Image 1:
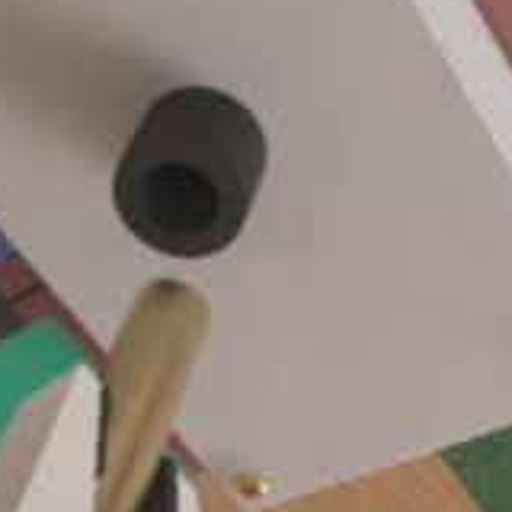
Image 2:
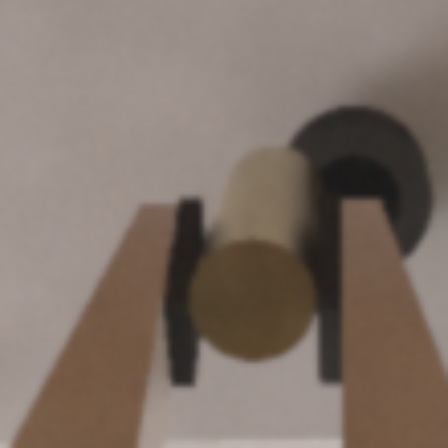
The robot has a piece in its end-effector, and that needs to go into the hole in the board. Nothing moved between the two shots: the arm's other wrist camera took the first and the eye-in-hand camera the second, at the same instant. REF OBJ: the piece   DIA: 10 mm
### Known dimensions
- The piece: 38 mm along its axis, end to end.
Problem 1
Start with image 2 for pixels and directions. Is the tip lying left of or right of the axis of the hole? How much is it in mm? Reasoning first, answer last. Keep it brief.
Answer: Tip at [274, 194], hole at [353, 202]
Gap along the axis ≈ 11.2 mm
Pushed straight in, it lands at [279, 172]
Its miss has a component of 75.0 px left
Scale that way ≈ 9.32 px/mm
Offset = 75.0 / 9.32 = 8.0 mm
Answer: left, 8.0 mm

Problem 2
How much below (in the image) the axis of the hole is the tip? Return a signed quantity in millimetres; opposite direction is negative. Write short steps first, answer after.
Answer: Tip at [274, 194], hole at [353, 202]
Gap along the axis ≈ 11.2 mm
Pushed straight in, it lands at [279, 172]
Its miss has a component of 29.5 px up in the image
Scale that way ≈ 9.17 px/mm
Offset = 29.5 / 9.17 = 3.2 mm
Answer: -3.2
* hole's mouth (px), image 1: [178, 199]
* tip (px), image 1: [172, 313]
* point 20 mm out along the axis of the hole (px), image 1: [133, 297]
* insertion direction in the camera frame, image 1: [0.28, -0.73, 0.63]
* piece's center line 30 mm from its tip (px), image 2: [258, 272]
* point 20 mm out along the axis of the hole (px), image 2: [354, 248]
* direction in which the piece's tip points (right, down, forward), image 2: [0.04, -0.32, 0.95]
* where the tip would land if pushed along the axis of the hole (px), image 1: [194, 259]
